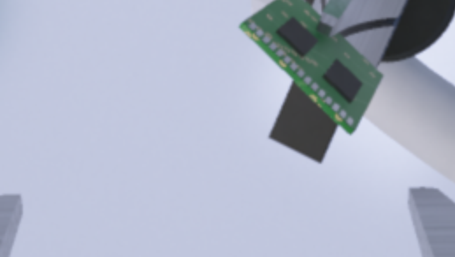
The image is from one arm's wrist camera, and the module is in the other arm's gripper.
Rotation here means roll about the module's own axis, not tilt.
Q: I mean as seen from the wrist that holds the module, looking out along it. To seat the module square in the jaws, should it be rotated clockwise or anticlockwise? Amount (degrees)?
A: clockwise, 20 degrees
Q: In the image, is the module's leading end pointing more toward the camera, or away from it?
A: toward
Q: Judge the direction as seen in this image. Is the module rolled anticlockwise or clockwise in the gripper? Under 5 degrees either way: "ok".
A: clockwise
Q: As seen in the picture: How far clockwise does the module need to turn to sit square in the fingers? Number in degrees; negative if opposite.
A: -20
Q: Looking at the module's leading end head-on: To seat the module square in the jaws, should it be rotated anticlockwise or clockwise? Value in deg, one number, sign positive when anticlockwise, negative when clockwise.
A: 20
